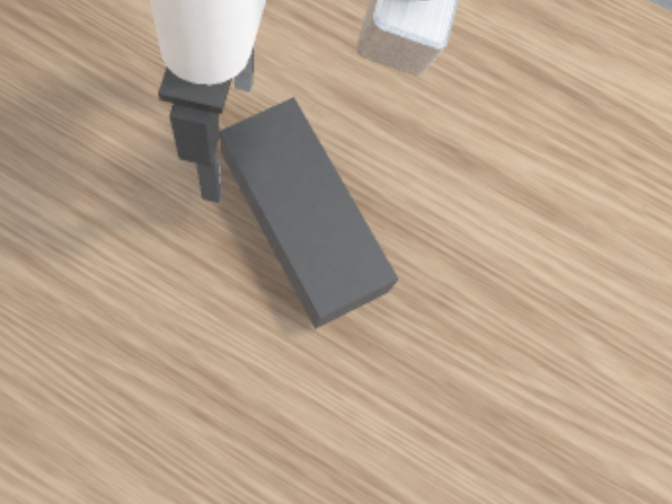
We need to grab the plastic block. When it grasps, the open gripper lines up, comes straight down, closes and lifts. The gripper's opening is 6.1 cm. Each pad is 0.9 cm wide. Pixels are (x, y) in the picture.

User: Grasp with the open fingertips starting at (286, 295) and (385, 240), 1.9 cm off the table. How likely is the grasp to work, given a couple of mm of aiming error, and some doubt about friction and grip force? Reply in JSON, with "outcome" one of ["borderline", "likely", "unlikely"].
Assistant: {"outcome": "likely"}
